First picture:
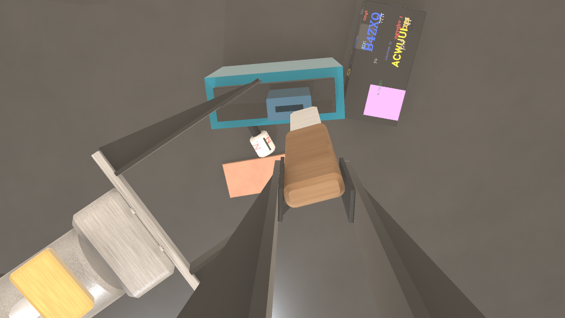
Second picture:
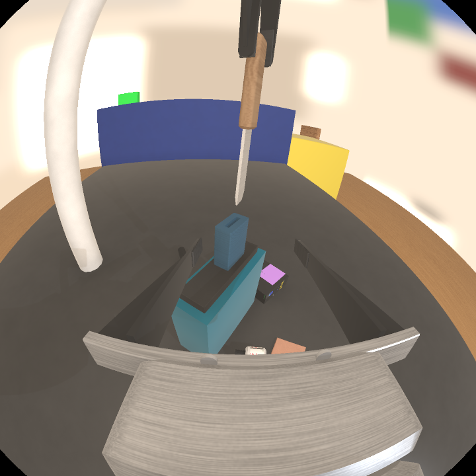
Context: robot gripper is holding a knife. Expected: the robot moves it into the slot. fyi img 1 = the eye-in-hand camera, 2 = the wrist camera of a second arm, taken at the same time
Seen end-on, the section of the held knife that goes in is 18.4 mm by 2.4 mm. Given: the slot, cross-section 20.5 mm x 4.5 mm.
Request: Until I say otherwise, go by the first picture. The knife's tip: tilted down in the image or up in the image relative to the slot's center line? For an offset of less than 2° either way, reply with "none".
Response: none

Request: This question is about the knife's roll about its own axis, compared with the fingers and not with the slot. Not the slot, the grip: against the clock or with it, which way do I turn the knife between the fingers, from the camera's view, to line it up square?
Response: with

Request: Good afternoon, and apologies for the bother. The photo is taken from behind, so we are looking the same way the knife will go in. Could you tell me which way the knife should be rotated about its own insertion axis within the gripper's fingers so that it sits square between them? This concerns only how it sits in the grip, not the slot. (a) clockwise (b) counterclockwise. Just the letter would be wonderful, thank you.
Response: a

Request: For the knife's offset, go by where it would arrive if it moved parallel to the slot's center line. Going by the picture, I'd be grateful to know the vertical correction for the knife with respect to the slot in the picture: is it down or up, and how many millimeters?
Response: Down, 2 mm

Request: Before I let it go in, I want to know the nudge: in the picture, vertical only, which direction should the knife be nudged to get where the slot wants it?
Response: Down

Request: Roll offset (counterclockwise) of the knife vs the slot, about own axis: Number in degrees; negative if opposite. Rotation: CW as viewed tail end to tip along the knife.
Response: 11

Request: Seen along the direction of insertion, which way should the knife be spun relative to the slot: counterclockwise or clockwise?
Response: It should be spun clockwise.

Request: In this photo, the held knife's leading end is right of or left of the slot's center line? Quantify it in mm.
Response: right, 10 mm

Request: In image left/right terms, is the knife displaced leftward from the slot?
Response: No

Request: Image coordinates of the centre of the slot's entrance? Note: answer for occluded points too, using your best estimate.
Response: [289, 108]

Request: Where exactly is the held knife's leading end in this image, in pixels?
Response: [303, 109]

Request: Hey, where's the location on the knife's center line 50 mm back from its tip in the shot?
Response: [306, 128]

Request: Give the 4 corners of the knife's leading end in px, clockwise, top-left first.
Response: [294, 111], [312, 106], [313, 108], [294, 113]

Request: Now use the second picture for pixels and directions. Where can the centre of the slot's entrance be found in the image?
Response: [232, 222]

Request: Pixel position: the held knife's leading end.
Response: [238, 202]

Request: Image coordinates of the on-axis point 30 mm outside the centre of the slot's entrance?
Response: [235, 190]

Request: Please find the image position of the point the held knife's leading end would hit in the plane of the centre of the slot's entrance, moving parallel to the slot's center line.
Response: [237, 217]

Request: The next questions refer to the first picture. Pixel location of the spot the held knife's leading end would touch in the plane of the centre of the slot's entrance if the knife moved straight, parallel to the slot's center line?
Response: [303, 105]

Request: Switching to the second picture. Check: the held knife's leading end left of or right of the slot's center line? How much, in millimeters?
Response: right, 4 mm

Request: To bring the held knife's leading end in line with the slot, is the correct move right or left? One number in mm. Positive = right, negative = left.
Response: -4

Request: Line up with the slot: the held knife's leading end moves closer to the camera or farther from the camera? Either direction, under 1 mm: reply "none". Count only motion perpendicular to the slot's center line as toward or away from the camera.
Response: closer
